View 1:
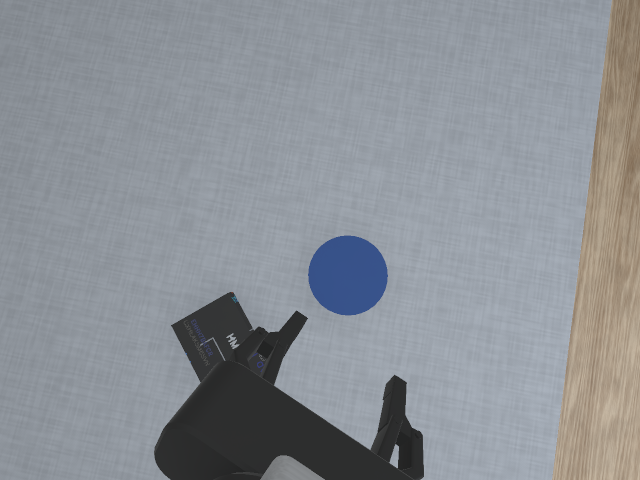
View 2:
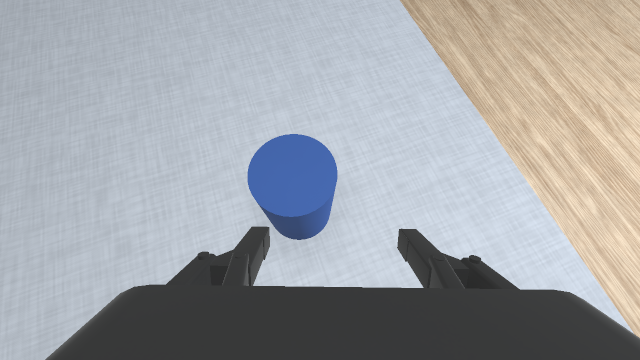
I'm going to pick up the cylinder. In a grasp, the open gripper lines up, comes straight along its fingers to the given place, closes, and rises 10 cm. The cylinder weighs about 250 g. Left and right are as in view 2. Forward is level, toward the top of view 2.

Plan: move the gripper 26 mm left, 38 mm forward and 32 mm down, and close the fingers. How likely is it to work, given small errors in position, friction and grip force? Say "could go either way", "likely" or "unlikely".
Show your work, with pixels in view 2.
Open fingertips: [244, 191] and [344, 193]
Their height above the table: 80 mm
Way in: clear.
The fingers overlap it by 20 mm from their tips.
Width at the pads: 60 mm
Once gripped, the pads press on it about 10° from head-on.
Weight: about 250 g
Center of mass: [296, 194]
The pads can hold that.
Answer: likely
